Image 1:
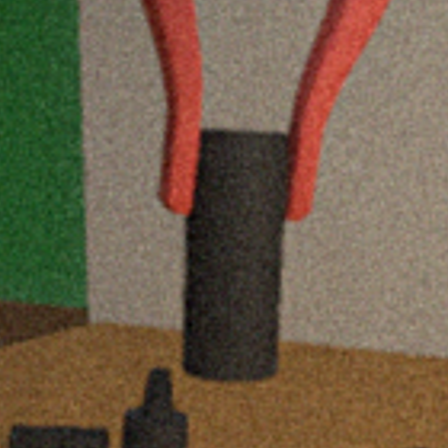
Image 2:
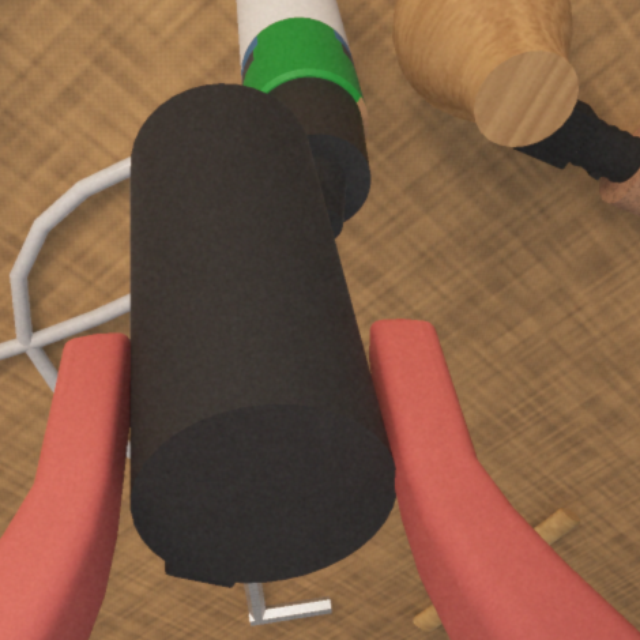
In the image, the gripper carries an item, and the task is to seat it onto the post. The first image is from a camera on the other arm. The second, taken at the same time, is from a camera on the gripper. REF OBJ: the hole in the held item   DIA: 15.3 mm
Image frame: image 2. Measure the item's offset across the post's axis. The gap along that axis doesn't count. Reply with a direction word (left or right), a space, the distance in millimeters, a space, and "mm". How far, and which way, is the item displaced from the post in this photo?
left 10.4 mm

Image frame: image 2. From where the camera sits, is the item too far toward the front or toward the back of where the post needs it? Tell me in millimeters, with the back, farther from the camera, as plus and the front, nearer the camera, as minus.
-10.4 mm

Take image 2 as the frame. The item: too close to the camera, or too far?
Too close

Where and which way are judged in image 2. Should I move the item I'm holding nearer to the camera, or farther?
I should move it farther.

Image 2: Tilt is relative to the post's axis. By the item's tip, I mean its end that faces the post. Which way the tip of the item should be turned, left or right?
It should be turned to the right.

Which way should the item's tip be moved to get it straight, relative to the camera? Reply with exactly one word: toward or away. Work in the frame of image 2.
away
